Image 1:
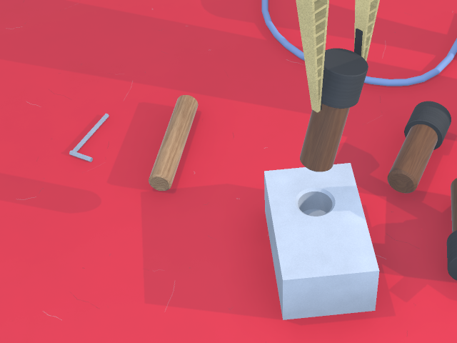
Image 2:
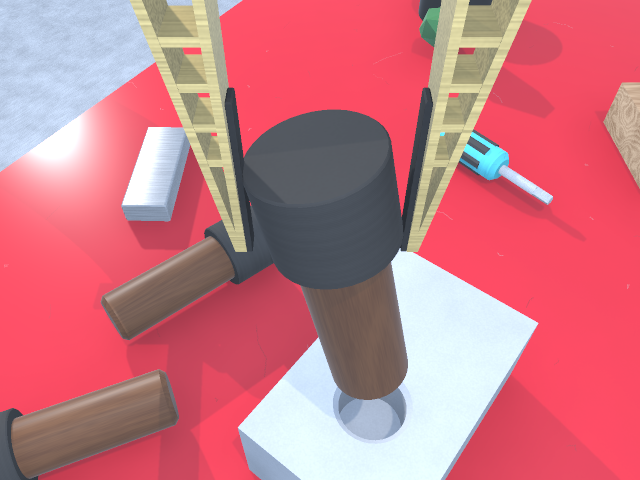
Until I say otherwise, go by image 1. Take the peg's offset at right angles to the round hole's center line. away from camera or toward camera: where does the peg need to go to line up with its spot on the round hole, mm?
toward camera, 5 mm
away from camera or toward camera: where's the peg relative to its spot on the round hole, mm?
away from camera, 5 mm
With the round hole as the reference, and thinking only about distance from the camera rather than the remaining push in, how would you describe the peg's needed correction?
Closer to the camera
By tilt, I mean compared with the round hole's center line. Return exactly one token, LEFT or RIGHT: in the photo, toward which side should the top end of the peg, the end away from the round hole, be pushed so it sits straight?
LEFT
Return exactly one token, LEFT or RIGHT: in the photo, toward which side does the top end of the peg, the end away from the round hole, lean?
RIGHT
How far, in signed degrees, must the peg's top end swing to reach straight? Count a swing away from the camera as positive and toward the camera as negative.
-5.7°
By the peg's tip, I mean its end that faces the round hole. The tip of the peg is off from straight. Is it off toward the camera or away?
toward
